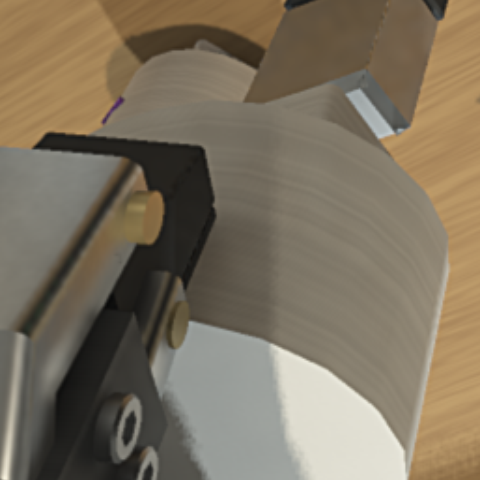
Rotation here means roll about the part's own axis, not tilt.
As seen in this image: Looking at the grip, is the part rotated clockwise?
no

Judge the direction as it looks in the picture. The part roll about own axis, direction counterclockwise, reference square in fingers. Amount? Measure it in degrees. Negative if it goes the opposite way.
28

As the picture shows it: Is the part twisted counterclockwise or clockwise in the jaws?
counterclockwise

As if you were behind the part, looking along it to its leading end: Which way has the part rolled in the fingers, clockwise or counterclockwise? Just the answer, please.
counterclockwise
